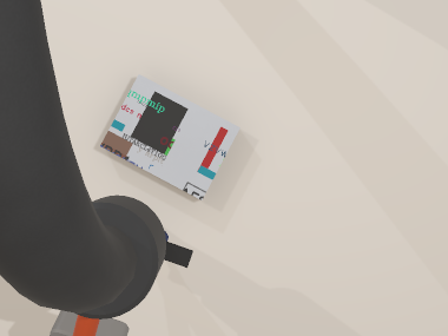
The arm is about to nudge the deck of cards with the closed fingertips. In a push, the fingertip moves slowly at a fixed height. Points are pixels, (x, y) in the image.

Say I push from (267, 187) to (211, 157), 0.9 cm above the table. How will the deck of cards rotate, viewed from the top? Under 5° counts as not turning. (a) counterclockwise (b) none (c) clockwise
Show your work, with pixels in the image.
In the image, it goes mostly left.
The center of mass is at (170, 137).
The push's line passes through the center of mass.
Pushing left, through the center of mass, slides it with almost no turn.
Answer: b
